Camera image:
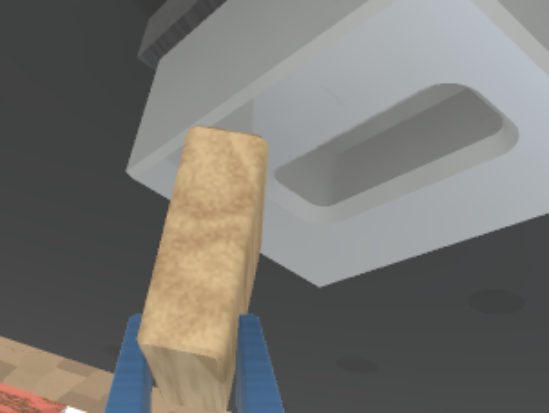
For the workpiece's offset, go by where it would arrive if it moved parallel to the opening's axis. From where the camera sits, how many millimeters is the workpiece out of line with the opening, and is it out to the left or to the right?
16 mm, to the left

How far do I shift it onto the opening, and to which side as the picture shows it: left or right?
16 mm to the right

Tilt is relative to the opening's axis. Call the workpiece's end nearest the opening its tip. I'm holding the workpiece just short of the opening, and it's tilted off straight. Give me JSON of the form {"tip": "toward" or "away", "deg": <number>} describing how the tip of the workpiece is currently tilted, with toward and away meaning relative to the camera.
{"tip": "toward", "deg": 5}

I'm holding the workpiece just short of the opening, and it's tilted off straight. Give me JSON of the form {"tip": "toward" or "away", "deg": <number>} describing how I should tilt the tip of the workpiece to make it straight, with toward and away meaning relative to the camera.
{"tip": "away", "deg": 5}

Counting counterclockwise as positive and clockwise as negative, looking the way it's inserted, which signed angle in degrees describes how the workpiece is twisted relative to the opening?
38°

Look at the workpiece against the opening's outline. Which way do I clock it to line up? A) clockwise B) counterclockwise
A
